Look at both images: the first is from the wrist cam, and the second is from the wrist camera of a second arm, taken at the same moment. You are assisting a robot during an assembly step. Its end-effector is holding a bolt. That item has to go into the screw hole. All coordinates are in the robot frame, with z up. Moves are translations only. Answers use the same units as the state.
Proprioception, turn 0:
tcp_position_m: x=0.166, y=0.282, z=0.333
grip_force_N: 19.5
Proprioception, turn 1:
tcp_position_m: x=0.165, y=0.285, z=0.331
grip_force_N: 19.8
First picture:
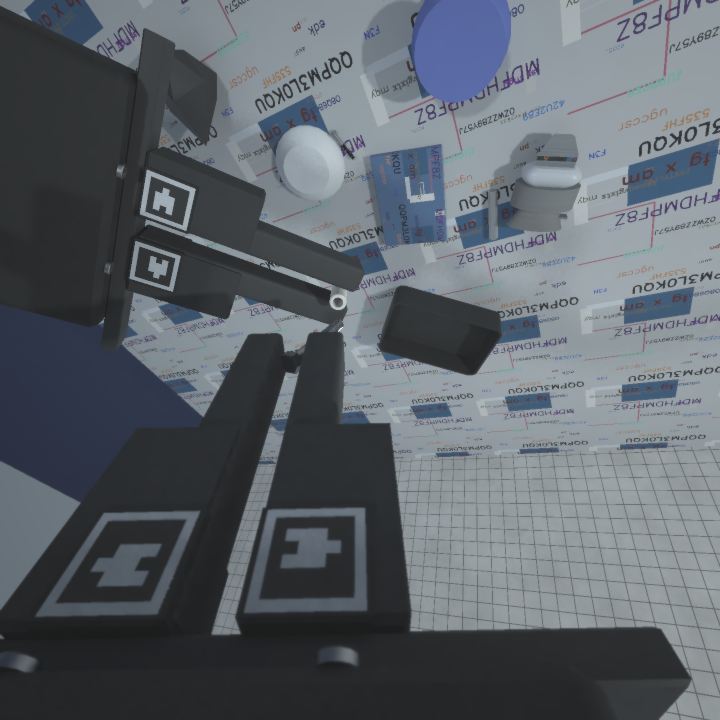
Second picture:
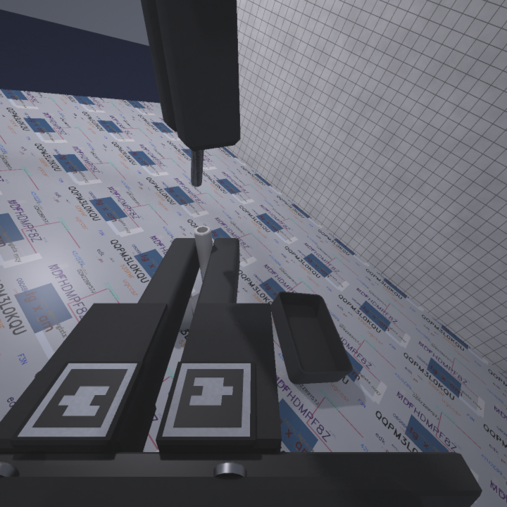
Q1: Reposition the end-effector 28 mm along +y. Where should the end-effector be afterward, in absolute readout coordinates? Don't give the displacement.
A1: x=0.165, y=0.313, z=0.331
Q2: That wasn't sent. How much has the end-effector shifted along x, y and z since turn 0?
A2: x=-0.001, y=0.003, z=-0.002
